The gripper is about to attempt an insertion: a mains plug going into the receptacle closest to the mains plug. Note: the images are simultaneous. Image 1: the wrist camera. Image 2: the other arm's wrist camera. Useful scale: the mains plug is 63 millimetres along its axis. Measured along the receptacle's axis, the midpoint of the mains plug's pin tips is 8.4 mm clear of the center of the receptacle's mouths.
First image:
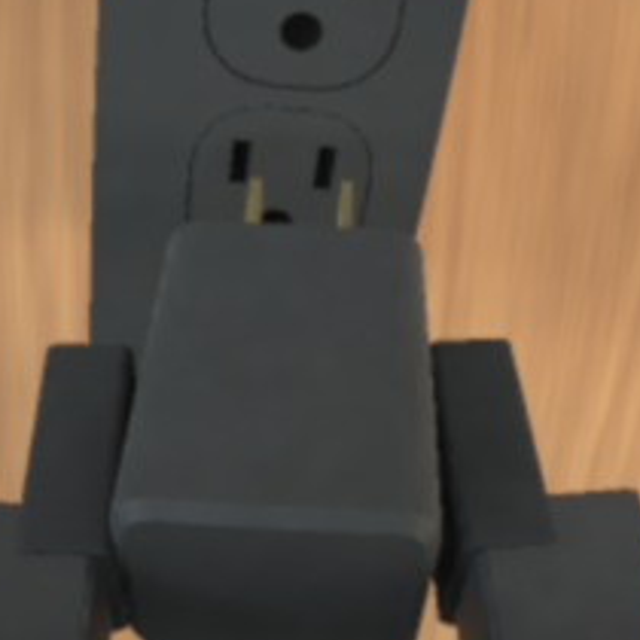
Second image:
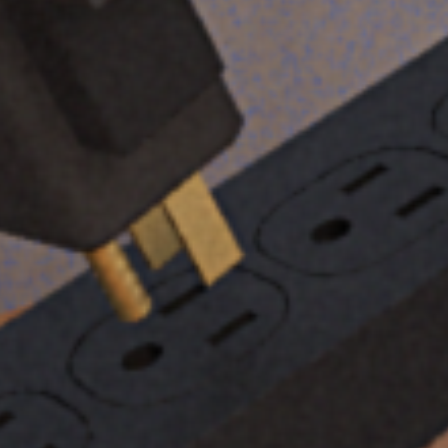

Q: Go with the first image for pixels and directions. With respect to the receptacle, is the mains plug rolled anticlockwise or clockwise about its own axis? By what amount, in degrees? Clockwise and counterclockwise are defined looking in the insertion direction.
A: 6° anticlockwise
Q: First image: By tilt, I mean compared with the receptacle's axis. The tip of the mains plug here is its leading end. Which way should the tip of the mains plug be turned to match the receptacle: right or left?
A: Left
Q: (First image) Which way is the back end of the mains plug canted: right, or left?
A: It's canted left.
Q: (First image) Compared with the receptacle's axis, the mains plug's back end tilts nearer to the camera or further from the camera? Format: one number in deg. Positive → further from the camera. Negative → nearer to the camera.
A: 2
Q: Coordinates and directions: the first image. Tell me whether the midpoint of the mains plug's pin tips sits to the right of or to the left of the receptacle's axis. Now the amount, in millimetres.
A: 2.8 mm right
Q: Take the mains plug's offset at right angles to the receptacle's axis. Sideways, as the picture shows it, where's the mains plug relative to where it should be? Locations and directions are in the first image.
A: Too far right
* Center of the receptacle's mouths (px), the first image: [278, 193]
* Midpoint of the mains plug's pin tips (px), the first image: [300, 224]
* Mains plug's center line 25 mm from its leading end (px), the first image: [291, 346]
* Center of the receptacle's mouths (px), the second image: [176, 333]
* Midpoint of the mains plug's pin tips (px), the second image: [168, 287]
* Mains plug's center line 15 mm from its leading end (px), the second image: [118, 196]
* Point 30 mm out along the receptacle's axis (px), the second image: [97, 149]
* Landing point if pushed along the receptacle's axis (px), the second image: [190, 337]
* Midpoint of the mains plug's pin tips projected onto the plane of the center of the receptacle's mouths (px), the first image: [296, 192]
